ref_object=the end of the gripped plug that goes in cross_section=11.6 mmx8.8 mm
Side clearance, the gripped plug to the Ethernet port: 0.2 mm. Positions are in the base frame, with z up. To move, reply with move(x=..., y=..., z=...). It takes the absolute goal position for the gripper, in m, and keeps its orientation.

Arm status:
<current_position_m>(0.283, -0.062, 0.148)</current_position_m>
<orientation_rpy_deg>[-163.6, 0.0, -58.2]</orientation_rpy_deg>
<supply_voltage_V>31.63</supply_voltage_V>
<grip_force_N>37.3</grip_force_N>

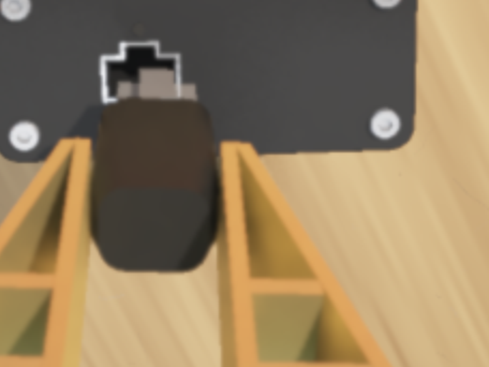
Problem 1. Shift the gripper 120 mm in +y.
move(x=0.283, y=0.058, z=0.148)
